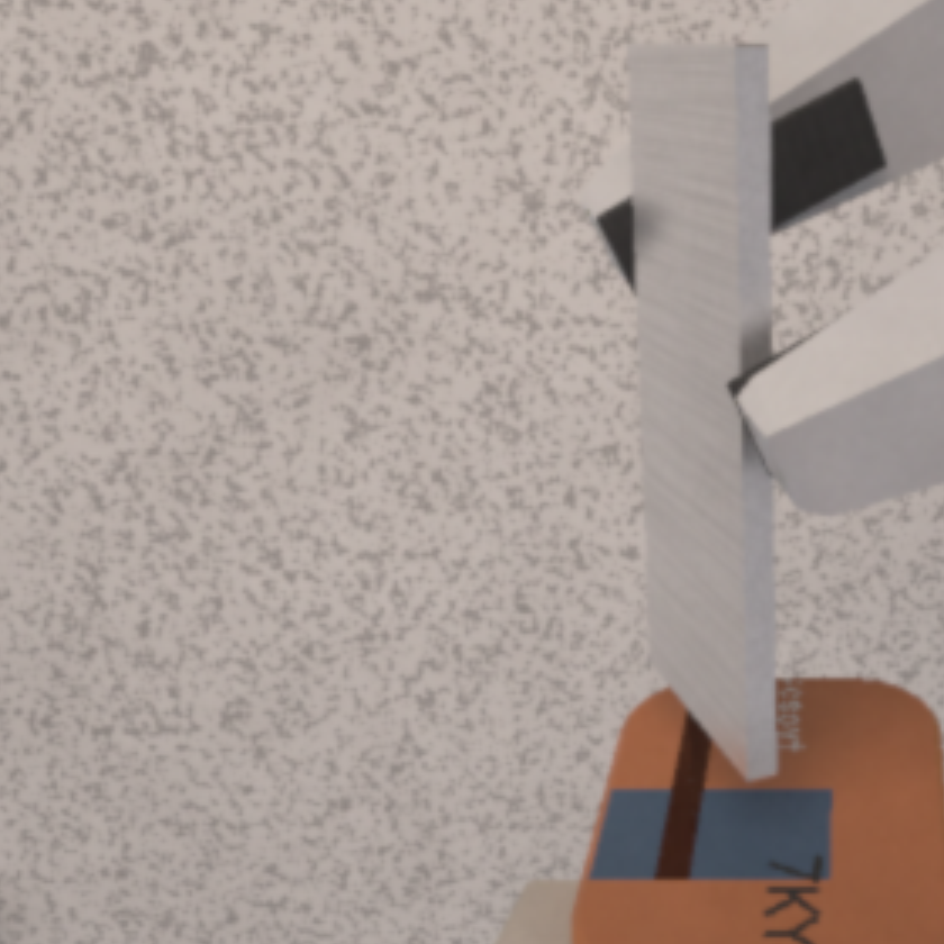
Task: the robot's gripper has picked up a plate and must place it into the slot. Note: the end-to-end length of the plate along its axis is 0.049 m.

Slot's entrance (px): (688, 782)
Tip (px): (707, 715)
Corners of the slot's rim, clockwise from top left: (688, 702), (718, 702), (689, 879), (653, 879)
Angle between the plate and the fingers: 64 degrees
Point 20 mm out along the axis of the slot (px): (675, 553)
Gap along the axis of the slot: 6 mm
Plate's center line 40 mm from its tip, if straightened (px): (681, 191)
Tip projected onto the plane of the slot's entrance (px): (711, 784)
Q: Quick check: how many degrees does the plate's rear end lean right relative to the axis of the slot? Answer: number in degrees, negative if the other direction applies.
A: 1
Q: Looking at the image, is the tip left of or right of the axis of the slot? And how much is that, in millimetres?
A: Right, 2 mm
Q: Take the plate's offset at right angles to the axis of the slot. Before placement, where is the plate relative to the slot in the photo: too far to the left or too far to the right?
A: It's too far to the right.
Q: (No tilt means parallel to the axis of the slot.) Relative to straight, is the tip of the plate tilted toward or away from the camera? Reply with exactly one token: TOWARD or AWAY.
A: TOWARD
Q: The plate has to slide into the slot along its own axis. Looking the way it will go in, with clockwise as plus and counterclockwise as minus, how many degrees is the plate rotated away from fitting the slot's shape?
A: -27°
